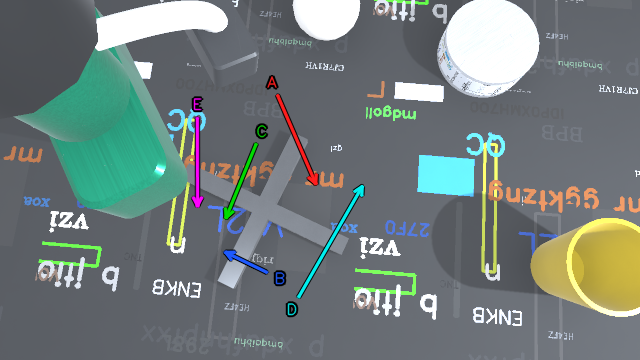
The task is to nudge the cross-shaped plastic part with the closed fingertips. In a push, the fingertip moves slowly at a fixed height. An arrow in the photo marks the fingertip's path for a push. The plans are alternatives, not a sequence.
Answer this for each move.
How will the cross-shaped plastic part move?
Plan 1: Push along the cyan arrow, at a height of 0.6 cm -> It slides, and turns counterclockwise by about 40° (seen from above).
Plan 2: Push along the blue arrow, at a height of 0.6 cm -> It slides, and turns clockwise by about 20° (seen from above).
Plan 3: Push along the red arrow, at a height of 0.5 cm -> It slides, and turns clockwise by about 35° (seen from above).
